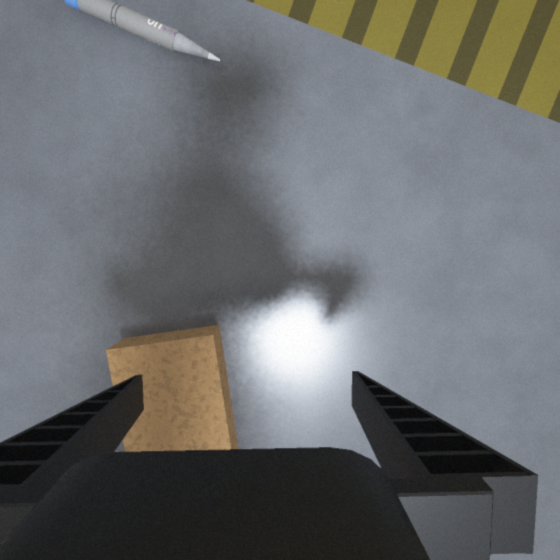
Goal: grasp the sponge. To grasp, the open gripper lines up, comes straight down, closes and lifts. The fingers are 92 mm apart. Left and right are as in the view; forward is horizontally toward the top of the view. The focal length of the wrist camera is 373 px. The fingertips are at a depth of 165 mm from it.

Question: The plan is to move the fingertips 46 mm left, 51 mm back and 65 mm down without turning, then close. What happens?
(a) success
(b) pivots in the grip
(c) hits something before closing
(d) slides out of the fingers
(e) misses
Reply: a
